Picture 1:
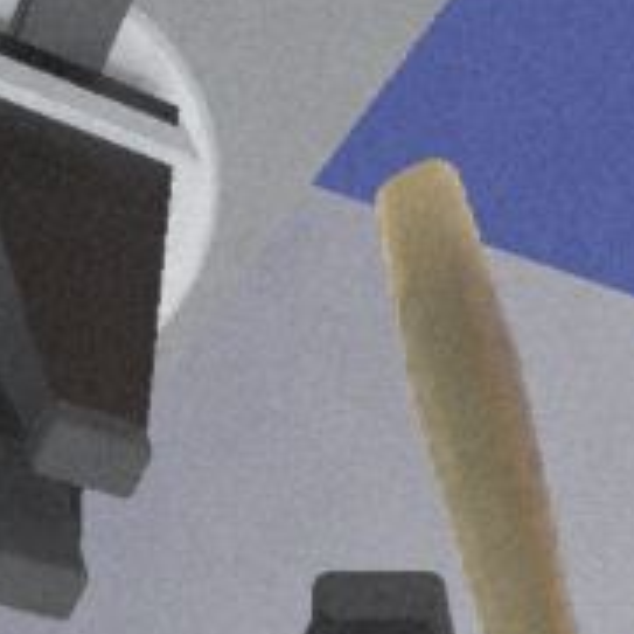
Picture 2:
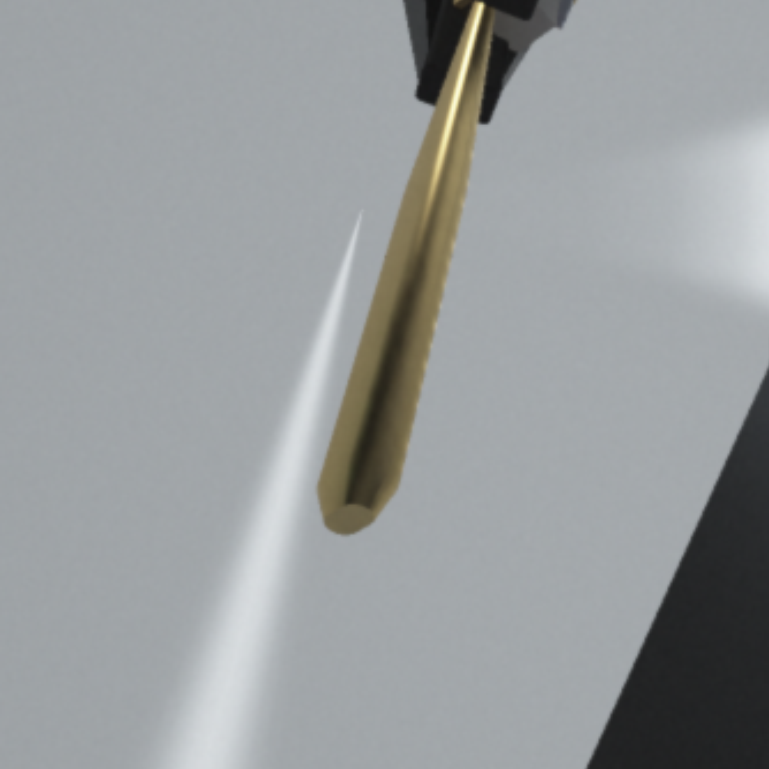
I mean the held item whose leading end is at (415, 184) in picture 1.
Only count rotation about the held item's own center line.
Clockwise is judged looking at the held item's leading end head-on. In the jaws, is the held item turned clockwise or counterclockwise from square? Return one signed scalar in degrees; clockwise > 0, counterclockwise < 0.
28
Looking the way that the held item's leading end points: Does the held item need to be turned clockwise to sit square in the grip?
Yes
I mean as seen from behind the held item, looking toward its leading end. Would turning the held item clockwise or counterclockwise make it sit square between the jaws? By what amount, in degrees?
Clockwise, 28 deg
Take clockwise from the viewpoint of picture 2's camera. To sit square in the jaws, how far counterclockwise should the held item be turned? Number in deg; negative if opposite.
28
